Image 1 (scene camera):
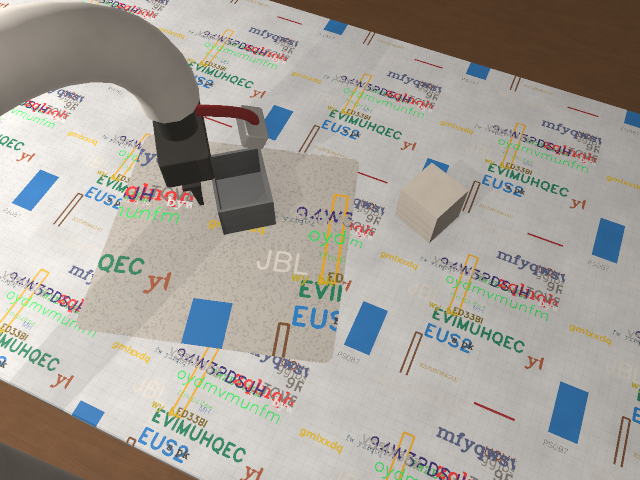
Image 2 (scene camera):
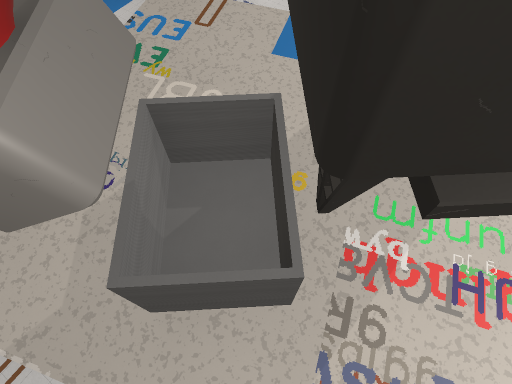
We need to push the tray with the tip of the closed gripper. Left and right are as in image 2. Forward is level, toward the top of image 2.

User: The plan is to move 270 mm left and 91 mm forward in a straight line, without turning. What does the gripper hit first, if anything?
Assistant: The tray
